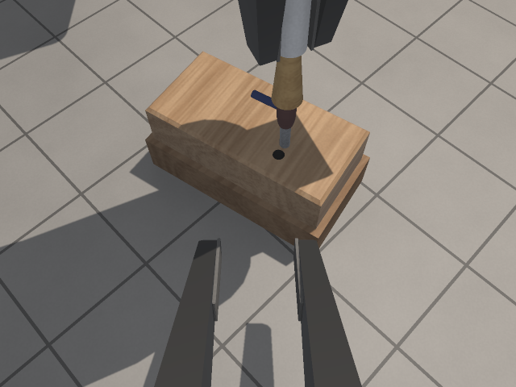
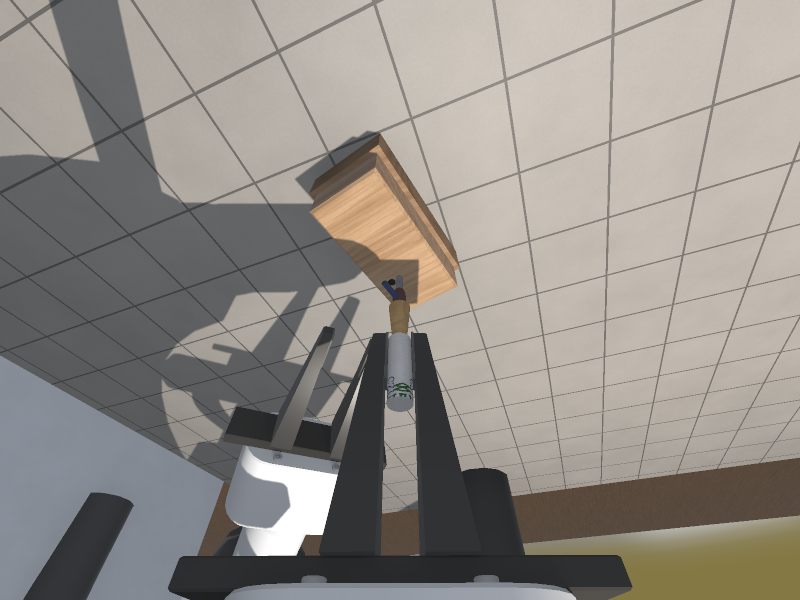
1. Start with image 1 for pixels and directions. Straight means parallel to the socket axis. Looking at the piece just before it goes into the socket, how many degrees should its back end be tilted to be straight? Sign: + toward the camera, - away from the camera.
+1.6°
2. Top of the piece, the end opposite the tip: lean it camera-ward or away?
Camera-ward
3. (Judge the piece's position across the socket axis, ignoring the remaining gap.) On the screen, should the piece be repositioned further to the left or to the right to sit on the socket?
It should be repositioned further to the left.
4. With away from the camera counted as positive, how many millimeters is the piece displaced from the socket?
4 mm
